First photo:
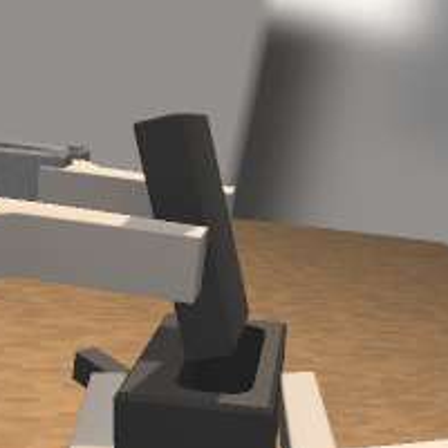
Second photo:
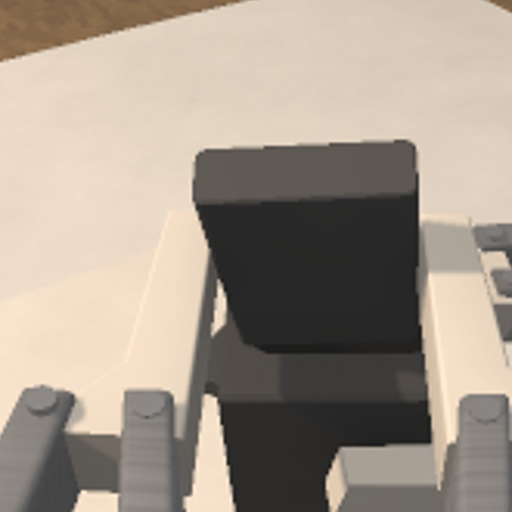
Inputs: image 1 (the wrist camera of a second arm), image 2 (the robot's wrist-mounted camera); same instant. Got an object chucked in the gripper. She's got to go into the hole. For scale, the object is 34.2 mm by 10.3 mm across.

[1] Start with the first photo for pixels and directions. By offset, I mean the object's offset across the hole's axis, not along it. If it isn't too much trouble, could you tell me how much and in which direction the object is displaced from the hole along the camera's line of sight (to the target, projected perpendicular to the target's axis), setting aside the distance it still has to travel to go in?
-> 5.0 mm away from the camera
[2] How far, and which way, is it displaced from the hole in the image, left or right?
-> 1.0 mm left
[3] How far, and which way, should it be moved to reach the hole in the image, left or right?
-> 1.0 mm right
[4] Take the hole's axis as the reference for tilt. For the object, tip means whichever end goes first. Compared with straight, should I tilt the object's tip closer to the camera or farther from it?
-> Farther from the camera.
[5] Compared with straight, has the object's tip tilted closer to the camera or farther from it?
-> Closer to the camera.
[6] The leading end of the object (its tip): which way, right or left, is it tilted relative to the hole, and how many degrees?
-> Right, 15°
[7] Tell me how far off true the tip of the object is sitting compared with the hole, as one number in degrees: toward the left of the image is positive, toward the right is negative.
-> -15°
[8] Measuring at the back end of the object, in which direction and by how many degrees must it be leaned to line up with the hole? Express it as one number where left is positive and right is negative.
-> -15°
